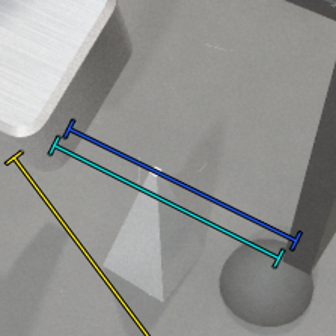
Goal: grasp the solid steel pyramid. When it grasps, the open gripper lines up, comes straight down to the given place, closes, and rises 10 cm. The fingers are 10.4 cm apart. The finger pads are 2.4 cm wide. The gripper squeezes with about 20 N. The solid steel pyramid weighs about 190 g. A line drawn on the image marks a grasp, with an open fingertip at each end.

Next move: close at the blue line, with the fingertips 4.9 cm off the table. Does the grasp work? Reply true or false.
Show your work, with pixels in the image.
Open fingertips: (69, 128) and (296, 240)
Way in: clear.
The fingers overlap it by 1.4 cm from their tips.
Width at the pads: 0.9 cm
Once gripped, the pads press on it about 15° from head-on.
Weight: about 190 g
Center of mass: (154, 236), 0.1 cm horizontally from the middle of where it's gripped
The pads can hold that.
Answer: true
